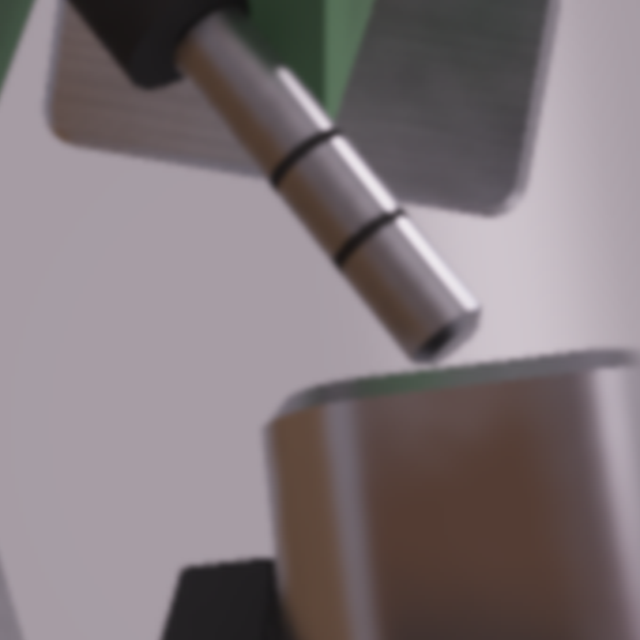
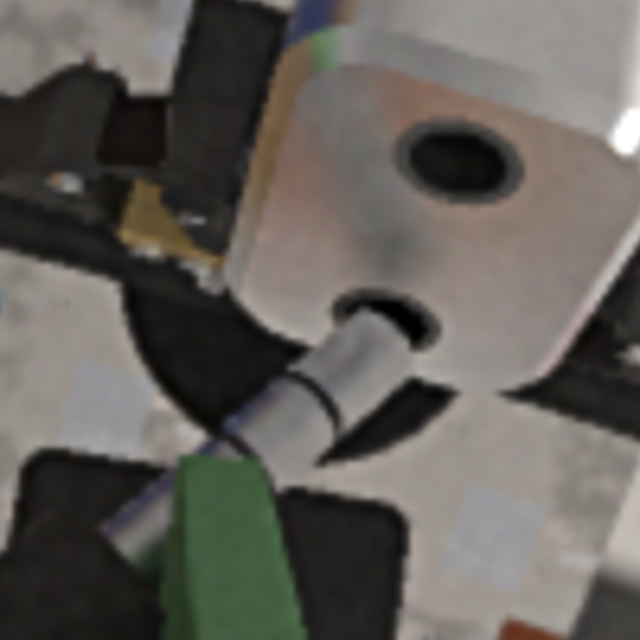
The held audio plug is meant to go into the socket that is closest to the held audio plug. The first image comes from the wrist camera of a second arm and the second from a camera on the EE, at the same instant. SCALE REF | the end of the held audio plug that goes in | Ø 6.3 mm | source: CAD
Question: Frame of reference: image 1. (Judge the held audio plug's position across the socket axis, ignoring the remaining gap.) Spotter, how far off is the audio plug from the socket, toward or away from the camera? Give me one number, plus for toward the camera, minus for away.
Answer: -3.2 mm
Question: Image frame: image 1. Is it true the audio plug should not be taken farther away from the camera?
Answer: Yes
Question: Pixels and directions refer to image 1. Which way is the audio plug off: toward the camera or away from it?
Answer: Away from the camera, 3.2 mm.
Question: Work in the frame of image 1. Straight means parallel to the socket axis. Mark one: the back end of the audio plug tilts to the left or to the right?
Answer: left
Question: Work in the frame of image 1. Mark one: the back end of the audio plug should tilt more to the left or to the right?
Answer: right
